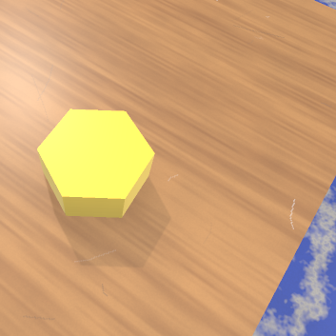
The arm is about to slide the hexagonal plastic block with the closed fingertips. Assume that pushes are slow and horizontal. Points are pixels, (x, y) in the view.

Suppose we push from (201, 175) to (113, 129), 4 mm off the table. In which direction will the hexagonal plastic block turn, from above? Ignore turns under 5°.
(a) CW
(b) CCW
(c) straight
b
